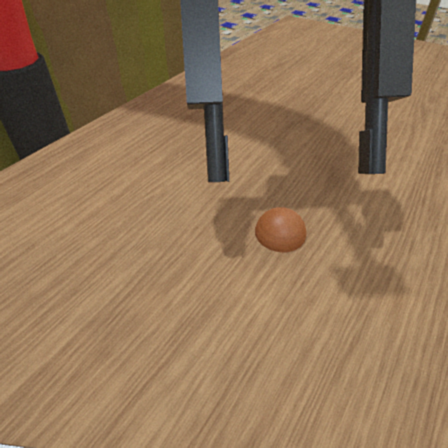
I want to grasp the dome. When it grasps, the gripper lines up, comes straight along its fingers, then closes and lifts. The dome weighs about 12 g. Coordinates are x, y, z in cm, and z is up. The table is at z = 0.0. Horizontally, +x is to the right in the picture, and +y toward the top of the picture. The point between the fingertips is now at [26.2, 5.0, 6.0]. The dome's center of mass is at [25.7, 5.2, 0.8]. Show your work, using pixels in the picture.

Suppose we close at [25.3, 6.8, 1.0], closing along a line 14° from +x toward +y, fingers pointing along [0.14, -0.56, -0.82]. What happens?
Open fingertips: [218, 220] and [326, 202]
Their height above the table: 1.0 cm
Way in: clear.
The fingers overlap it by 0.4 cm from their tips.
They meet a corner or a slope.
That's too steep for friction to hold.
Answer: It slips out of the fingers as they lift.
